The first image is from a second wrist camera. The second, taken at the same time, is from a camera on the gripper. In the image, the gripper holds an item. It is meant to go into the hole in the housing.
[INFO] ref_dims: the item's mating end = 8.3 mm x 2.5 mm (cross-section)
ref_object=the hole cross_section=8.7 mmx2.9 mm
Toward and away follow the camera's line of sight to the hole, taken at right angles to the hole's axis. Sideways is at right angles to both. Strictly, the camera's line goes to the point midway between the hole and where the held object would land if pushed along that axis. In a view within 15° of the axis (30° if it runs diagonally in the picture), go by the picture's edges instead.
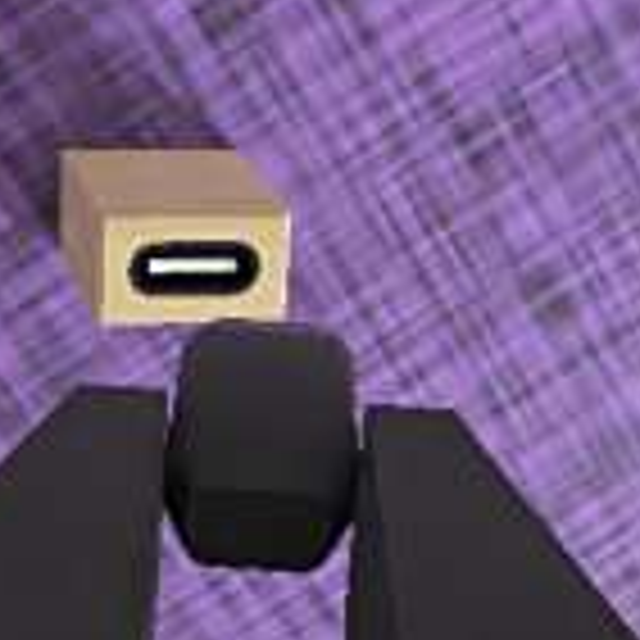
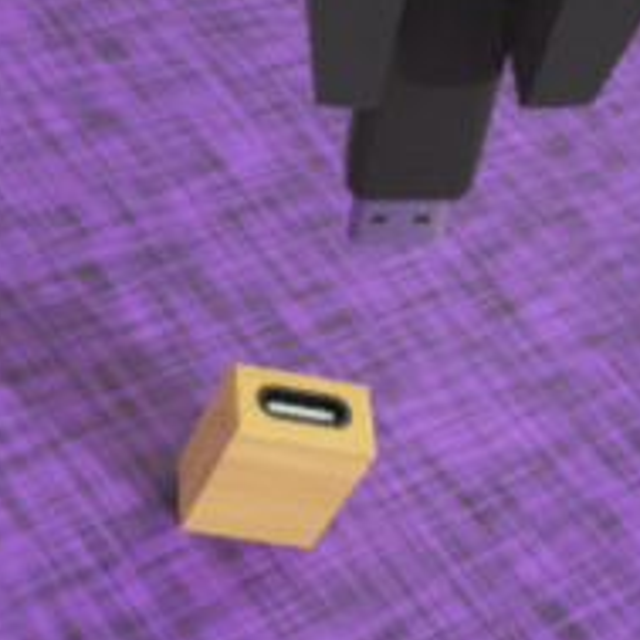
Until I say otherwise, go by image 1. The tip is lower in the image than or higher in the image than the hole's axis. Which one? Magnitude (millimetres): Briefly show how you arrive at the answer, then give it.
Tip at [268, 337], hole at [195, 269]
Gap along the axis ≈ 21.4 mm
Pushed straight in, it lands at [196, 236]
Its miss has a component of 32.9 px up in the image
Scale that way ≈ 12.77 px/mm
Offset = 32.9 / 12.77 = 2.6 mm
So: 2.6 mm higher
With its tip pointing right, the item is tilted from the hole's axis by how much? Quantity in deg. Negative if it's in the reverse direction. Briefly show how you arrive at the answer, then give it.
Tip at [268, 337]
20 mm back along its center line: [261, 461]
If it were straight, that would be at [357, 461]
The difference has a component of 92.7 px left
At about 17.37 px/mm, that's 92.7 / 17.37 = 5.3 mm
Its back end leans asin(5.3 / 20) = 15° that way, so its tip points right
So: 15
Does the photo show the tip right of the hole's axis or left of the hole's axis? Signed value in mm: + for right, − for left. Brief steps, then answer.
Tip at [268, 337], hole at [195, 269]
Gap along the axis ≈ 21.4 mm
Pushed straight in, it lands at [196, 236]
Its miss has a component of 2.4 px right
Scale that way ≈ 13.17 px/mm
Offset = 2.4 / 13.17 = 0.2 mm
So: 0.2
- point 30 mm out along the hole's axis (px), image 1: [300, 425]
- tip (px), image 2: [393, 236]
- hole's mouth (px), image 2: [304, 406]
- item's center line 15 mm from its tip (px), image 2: [422, 101]
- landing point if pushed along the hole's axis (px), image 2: [302, 386]
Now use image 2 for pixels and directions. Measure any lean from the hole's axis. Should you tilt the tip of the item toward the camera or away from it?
toward
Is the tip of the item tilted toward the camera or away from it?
away
